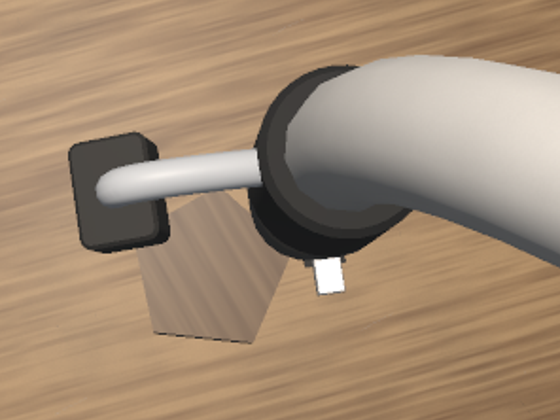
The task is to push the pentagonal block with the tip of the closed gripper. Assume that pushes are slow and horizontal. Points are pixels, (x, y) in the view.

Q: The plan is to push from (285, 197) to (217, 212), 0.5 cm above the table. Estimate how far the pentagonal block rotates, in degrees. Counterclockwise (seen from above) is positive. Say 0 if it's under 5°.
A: 20
